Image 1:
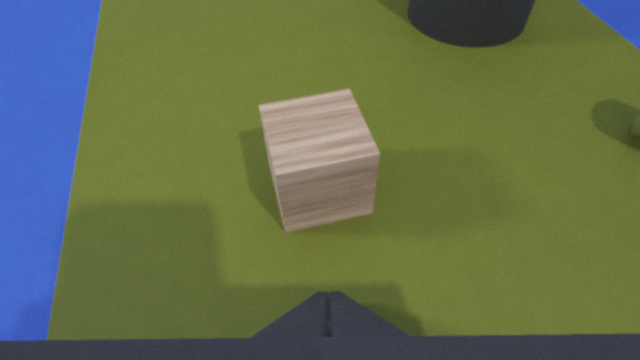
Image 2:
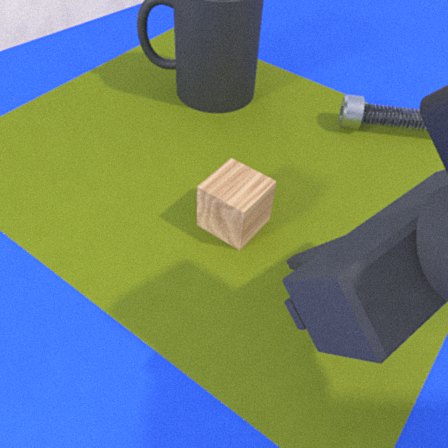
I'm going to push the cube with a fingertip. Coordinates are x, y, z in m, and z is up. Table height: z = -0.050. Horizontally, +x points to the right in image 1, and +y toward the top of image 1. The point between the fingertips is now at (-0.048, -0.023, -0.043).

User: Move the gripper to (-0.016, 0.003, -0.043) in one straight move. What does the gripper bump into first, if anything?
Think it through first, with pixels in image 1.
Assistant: Path of the gripper's tip: (329, 299) to (407, 239)
Height above the table: 0.007 m to 0.007 m
Nothing is in the way.
Answer: Nothing

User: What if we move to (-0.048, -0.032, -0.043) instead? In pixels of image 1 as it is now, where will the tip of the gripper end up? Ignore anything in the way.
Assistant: (329, 322)

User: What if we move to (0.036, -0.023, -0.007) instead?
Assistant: (605, 248)
